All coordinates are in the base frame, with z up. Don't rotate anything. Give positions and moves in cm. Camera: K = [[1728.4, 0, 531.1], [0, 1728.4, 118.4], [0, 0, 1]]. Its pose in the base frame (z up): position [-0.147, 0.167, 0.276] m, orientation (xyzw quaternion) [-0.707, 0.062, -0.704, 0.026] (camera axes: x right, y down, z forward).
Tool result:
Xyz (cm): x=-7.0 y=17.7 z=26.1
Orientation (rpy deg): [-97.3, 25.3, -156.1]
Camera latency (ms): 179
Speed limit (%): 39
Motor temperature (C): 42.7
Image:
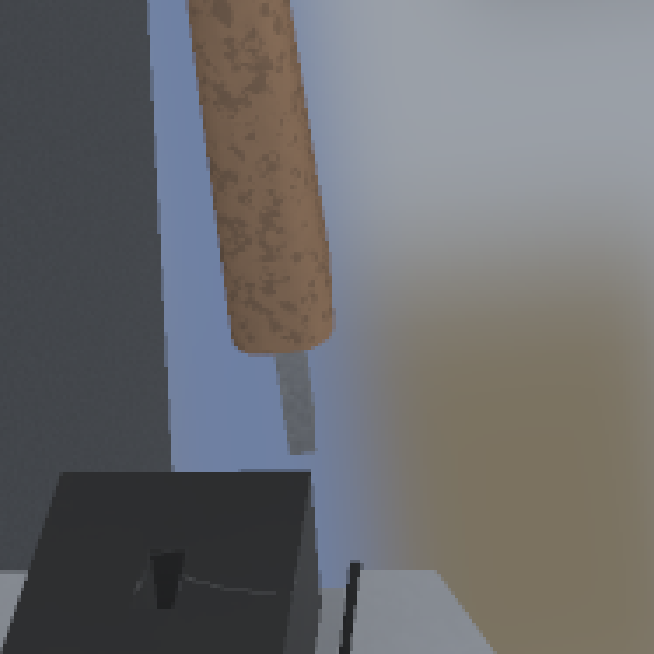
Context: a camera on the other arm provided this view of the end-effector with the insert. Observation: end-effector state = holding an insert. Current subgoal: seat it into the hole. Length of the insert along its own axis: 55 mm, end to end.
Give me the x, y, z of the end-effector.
x=-7.0 y=17.7 z=26.1
